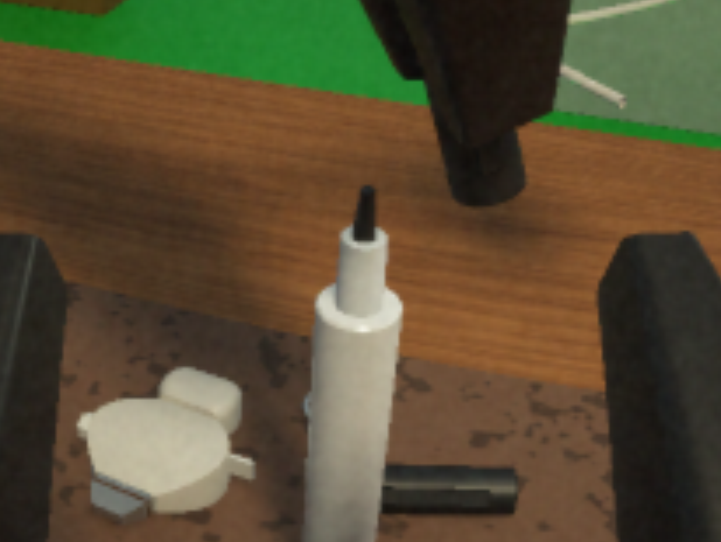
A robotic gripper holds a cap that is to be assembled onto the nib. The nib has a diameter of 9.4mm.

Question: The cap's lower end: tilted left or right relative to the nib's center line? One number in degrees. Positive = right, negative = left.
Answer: +17.8

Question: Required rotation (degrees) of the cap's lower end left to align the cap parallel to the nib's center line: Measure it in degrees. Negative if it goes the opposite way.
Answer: +17.8
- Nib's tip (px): (367, 189)
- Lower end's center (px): (489, 187)
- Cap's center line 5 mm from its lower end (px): (483, 163)
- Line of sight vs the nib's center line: 60.5°
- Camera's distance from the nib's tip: 18.3 cm
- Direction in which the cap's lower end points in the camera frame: [0.26, 0.90, 0.35]
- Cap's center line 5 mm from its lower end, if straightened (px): (492, 162)
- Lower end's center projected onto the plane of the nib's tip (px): (487, 204)
